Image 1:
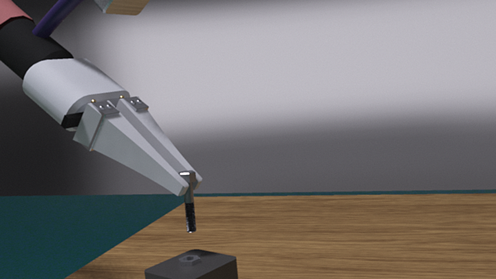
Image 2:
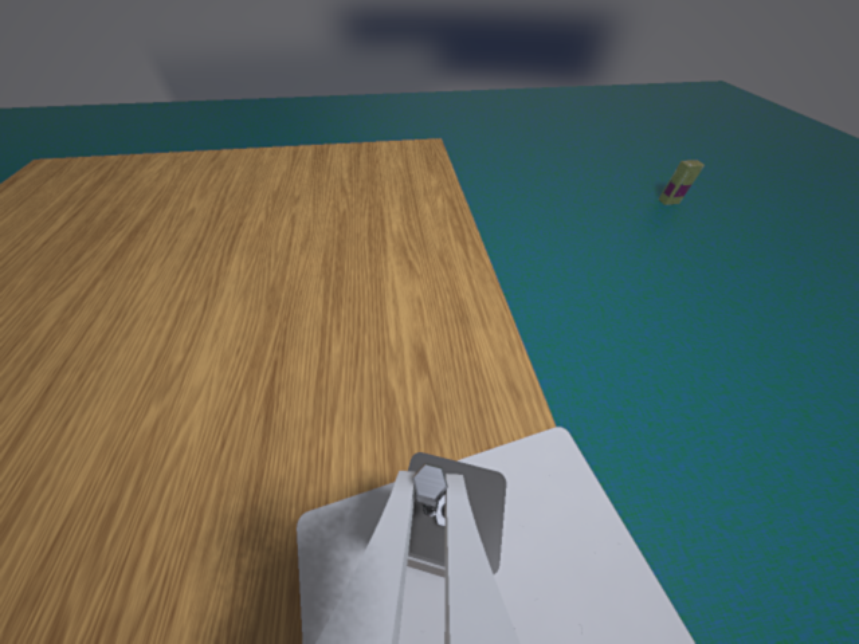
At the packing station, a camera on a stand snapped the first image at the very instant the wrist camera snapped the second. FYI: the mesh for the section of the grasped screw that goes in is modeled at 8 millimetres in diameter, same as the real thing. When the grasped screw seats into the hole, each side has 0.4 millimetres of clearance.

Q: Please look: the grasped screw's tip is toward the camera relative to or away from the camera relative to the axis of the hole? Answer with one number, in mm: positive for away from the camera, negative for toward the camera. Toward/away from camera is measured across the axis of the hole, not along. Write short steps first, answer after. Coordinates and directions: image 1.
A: Leading end at [191, 231], hole at [189, 258]
Gap along the axis ≈ 18.8 mm
Pushed straight in, it lands at [194, 253]
Its miss has a component of 3.9 px away from the camera
Scale that way ≈ 0.41 px/mm
Offset = 3.9 / 0.41 = 9.5 mm
Final answer: 9.5

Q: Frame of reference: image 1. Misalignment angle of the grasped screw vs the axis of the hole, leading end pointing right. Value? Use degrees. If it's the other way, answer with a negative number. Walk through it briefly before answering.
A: Leading end at [191, 231]
30 mm back along its center line: [188, 194]
If it were straight, that would be at [187, 194]
The difference has a component of 0.8 px right
At about 1.27 px/mm, that's 0.8 / 1.27 = 0.6 mm
Its tail end leans asin(0.6 / 30) = 1° that way, so its leading end points left
Final answer: -1
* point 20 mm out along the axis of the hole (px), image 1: [186, 233]
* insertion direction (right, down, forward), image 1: [0.09, 0.99, 0.13]
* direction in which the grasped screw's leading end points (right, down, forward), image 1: [0.07, 0.99, 0.13]
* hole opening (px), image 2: [449, 510]
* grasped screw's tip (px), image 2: [430, 507]
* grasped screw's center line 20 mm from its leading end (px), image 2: [430, 498]
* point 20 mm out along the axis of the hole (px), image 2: [451, 503]
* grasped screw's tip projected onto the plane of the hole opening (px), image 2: [430, 514]
